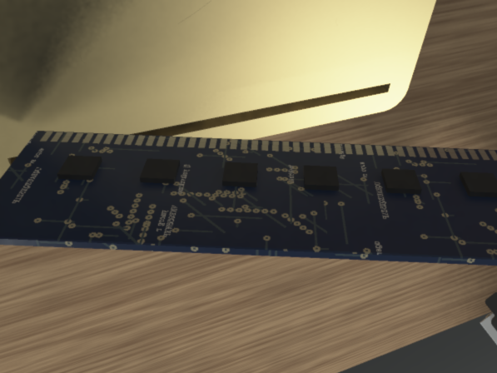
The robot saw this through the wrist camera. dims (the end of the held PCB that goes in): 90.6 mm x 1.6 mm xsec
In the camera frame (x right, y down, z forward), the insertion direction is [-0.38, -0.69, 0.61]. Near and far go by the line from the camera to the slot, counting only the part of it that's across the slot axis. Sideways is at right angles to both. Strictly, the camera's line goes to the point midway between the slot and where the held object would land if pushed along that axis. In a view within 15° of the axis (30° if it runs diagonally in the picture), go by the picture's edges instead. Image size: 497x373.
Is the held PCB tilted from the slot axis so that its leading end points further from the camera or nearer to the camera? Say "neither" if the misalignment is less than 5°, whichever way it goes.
further
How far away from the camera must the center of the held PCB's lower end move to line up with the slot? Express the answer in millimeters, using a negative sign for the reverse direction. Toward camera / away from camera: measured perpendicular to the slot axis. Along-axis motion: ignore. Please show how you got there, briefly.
Leading end at (268, 143), slot at (221, 121)
Gap along the axis ≈ 20.5 mm
Pushed straight in, it lands at (233, 85)
Its miss has a component of 25.0 px nearer to the camera
Scale that way ≈ 3.41 px/mm
Offset = 25.0 / 3.41 = 7.3 mm
Answer: 7.3
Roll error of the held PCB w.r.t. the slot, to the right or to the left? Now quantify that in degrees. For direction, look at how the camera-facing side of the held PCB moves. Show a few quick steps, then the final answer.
Across its leading end, its midline runs from (50, 134) to (488, 152)
Matched to the slot, that would run from (50, 134) to (488, 152)
So it's rolled about 0°
Answer: 0°
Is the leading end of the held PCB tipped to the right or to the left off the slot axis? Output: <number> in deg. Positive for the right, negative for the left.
17
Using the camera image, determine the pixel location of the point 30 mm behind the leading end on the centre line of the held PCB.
(264, 247)
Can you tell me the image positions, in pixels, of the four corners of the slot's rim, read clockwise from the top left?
(13, 157), (387, 83), (384, 93), (17, 167)
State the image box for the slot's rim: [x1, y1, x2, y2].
[13, 83, 387, 167]
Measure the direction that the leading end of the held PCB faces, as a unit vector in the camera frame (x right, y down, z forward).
[0.03, -0.61, 0.80]
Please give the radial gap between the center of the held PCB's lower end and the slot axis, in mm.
9.7 mm
